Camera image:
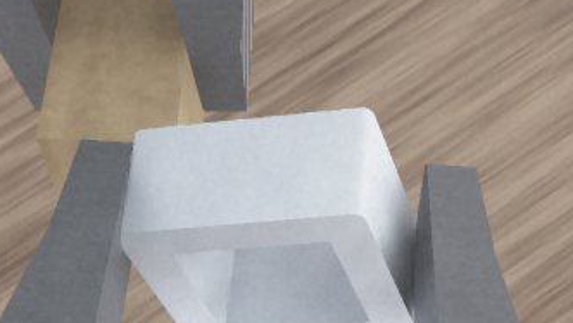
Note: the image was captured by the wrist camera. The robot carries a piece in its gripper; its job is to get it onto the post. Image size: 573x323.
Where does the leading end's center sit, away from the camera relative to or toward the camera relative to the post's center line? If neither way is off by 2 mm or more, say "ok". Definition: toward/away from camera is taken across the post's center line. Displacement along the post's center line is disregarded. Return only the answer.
Toward

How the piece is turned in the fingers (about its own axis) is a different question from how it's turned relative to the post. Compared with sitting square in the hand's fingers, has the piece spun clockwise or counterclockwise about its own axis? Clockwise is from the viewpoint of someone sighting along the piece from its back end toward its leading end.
Counterclockwise

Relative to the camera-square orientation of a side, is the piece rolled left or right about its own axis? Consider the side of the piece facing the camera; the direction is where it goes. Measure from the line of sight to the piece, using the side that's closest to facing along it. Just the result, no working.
Left

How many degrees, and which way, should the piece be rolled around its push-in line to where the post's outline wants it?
12° clockwise.

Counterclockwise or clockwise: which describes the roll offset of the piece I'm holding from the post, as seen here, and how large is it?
Counterclockwise, 12°.

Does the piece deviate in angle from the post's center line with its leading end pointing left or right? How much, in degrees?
Right, 2°

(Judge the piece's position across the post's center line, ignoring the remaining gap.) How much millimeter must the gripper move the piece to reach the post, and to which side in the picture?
15.2 mm to the left

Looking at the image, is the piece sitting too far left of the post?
No
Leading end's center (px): (285, 185)
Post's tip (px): (117, 177)
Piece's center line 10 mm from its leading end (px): (275, 281)
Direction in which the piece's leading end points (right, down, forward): [0.03, -0.83, 0.55]
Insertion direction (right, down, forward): [0.00, -0.84, 0.55]
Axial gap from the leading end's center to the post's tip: 2.8 mm
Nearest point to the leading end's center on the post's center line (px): (114, 203)
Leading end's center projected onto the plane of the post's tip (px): (287, 160)
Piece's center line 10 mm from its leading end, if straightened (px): (279, 282)
